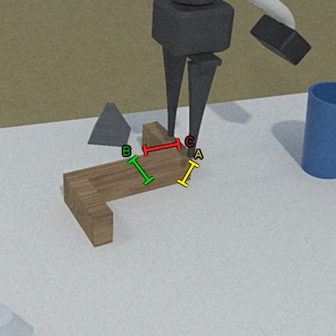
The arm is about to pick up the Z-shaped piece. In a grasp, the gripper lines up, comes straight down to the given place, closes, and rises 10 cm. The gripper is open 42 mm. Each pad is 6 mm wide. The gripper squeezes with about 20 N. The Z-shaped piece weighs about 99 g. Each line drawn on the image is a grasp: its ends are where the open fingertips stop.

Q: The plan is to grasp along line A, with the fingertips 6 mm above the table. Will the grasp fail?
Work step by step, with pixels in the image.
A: Open fingertips: (182, 183) and (193, 163)
Way in: clear.
The fingers overlap it by 28 mm from their tips.
They meet a corner or a slope.
That's too steep for friction to hold.
Answer: Yes
